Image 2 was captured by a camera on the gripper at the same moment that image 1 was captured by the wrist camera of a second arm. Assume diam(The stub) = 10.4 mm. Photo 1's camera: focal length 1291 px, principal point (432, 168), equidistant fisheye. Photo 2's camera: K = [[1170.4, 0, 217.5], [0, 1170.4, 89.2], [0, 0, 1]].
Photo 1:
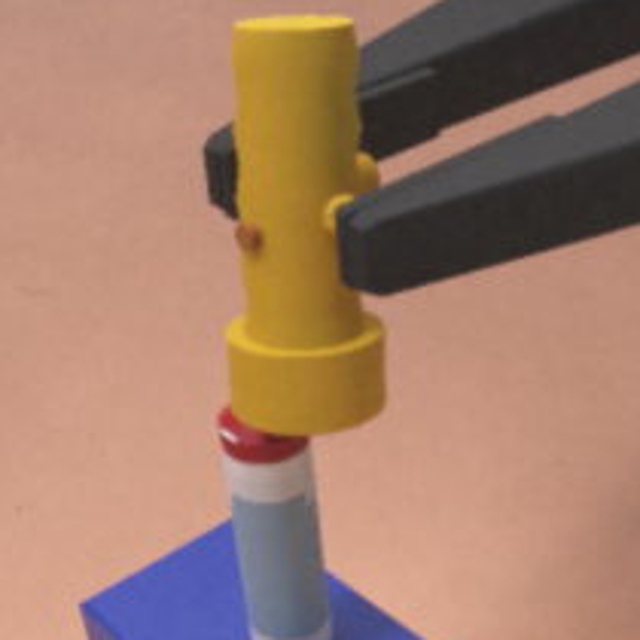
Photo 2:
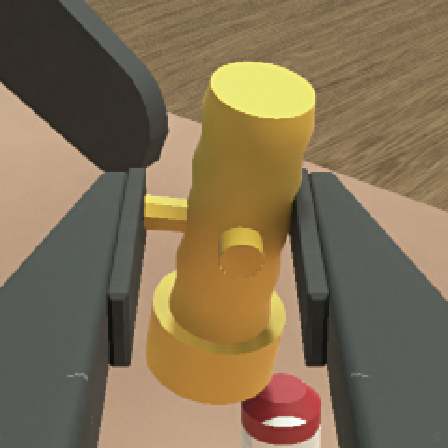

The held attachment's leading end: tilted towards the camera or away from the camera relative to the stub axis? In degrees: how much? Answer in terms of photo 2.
9 deg away
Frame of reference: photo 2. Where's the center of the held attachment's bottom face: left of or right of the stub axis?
left
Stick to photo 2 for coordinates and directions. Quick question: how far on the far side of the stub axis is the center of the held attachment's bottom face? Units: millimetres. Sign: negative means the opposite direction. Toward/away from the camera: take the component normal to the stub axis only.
0
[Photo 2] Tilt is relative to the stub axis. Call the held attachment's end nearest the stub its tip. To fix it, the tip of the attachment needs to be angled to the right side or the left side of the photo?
It needs to be angled to the right side.
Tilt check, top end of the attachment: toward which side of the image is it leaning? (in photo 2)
Right
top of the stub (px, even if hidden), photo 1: (261, 403)
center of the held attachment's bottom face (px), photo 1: (308, 404)
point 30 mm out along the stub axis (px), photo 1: (233, 161)
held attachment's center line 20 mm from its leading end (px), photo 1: (300, 221)
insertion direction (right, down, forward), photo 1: [0.03, 0.90, 0.43]
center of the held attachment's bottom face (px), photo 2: (209, 358)
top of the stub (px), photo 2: (281, 388)
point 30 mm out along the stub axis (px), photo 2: (286, 177)
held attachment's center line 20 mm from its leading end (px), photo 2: (234, 233)
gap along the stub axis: 5 mm
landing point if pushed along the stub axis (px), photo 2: (209, 388)
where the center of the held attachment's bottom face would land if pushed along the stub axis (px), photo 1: (312, 439)
